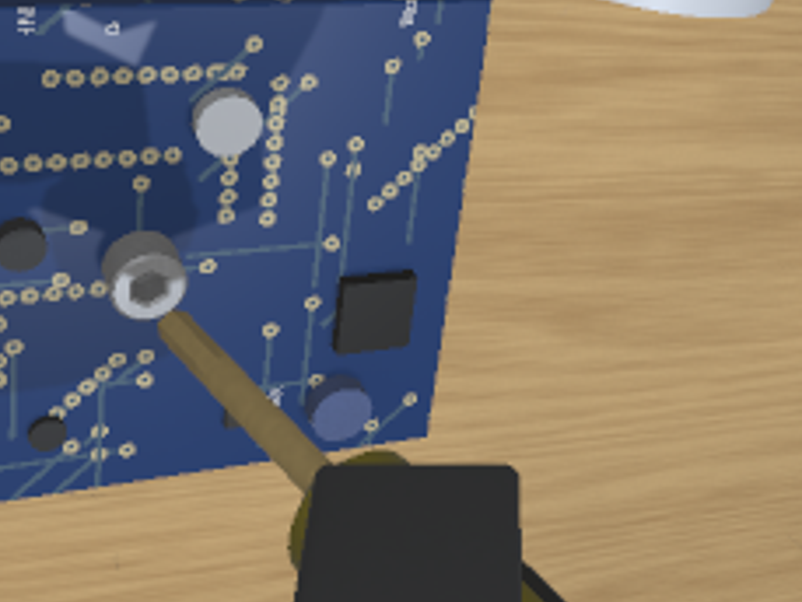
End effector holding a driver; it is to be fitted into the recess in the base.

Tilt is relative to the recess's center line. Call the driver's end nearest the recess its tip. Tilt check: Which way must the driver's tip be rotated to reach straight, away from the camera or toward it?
The tip must be rotated 4° away from the camera.
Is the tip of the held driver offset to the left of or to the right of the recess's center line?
right
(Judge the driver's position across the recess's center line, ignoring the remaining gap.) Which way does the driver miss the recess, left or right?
right
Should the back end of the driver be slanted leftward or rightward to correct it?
It should be slanted leftward.
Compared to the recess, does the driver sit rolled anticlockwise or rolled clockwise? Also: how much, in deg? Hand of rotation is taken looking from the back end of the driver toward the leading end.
Unclear from this view: probably between 9° clockwise and 20° anticlockwise. A closer look or another angle would help.
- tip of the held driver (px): (171, 322)
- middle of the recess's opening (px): (149, 289)
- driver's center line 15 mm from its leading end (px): (245, 401)
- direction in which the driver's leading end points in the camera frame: [-0.62, -0.37, 0.69]
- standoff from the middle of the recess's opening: 6.8 mm
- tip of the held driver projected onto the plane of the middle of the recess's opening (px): (157, 286)
